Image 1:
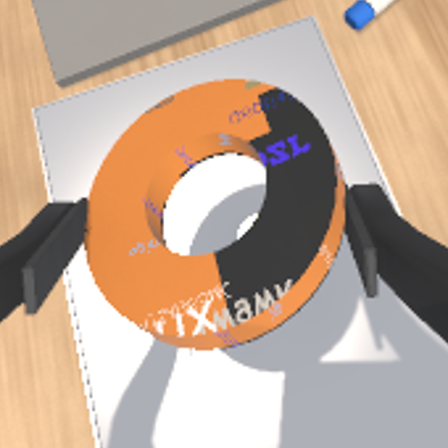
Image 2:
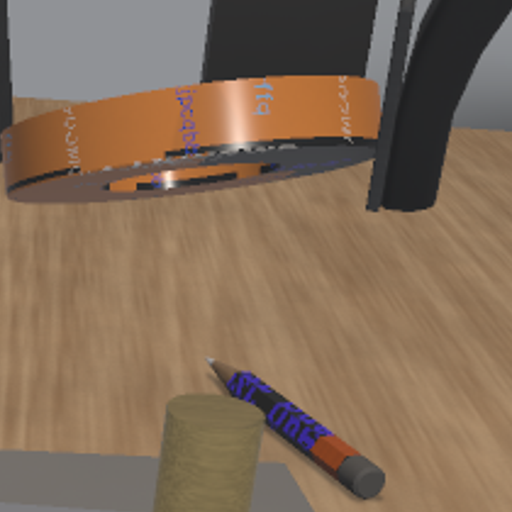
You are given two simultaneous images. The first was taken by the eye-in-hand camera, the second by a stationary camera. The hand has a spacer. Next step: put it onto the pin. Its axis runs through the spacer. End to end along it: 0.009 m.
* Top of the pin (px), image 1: x=265, y=242
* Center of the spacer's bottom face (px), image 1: x=220, y=210
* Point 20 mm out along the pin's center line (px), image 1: x=263, y=231
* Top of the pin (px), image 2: x=215, y=411
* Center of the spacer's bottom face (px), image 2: x=190, y=177
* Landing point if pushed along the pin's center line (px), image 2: x=161, y=395
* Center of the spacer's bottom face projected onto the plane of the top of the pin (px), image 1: x=231, y=232
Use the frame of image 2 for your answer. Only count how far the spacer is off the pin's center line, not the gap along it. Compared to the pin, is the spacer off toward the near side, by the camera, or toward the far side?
Toward the far side, 3.7 mm.
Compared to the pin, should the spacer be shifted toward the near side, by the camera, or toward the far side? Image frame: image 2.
Toward the near side, 3.7 mm.
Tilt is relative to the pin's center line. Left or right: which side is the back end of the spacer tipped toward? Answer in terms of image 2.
Left
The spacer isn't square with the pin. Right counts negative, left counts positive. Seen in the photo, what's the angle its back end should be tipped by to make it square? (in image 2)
-13°
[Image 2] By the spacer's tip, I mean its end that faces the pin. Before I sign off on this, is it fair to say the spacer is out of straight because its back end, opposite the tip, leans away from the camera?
Yes
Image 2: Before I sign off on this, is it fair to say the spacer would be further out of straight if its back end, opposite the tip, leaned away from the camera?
Yes
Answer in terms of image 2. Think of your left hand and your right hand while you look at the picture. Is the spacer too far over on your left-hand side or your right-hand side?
It's too far over on the left-hand side.
